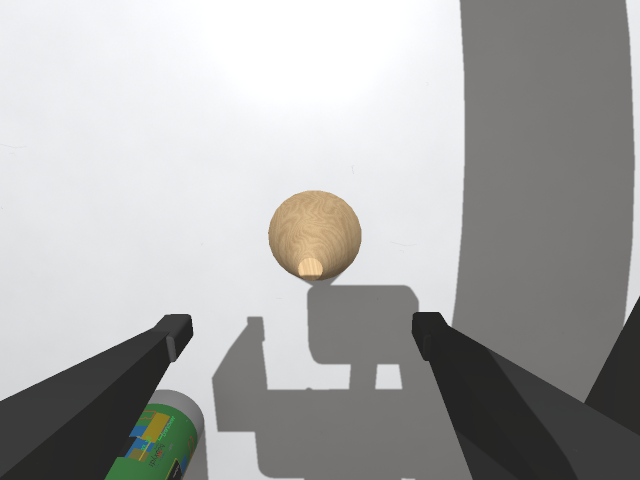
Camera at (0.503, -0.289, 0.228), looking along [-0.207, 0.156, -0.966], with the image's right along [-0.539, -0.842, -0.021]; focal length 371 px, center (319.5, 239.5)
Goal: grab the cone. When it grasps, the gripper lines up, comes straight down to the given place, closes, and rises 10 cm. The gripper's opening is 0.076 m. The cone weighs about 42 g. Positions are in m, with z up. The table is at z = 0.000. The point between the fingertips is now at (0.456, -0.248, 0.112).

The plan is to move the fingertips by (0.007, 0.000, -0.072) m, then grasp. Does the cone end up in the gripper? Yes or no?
Yes
